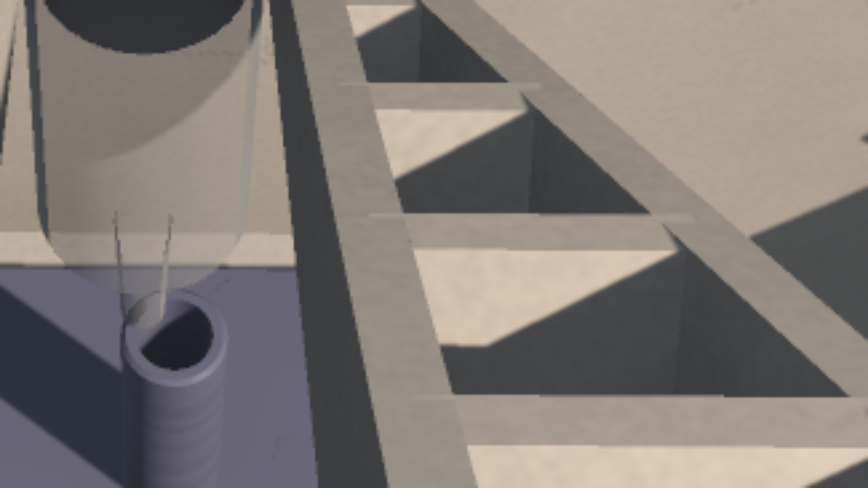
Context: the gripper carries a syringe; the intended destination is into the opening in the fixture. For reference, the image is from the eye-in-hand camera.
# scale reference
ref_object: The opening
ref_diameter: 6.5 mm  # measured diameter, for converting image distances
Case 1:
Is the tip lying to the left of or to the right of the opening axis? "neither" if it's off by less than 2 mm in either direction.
Left

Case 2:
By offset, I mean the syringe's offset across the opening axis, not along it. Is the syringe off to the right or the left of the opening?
It's off to the left.
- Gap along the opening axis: 1.7 mm
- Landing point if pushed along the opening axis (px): (142, 319)
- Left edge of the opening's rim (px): (135, 333)
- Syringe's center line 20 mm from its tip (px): (143, 180)
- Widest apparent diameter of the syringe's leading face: 44 px
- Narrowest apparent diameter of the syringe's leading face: 39 px

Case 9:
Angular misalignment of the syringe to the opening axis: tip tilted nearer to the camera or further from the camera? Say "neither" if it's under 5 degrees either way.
neither

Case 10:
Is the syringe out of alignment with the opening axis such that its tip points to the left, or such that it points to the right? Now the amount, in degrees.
0.0 degrees

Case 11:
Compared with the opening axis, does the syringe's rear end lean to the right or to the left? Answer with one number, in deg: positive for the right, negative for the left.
0.0
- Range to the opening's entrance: 18.8 cm

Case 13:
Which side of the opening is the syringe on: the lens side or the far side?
the far side
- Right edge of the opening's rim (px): (213, 335)
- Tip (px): (142, 309)
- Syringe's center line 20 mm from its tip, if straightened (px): (143, 180)
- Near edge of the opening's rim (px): (174, 370)
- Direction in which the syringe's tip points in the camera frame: [0.01, 0.68, 0.74]
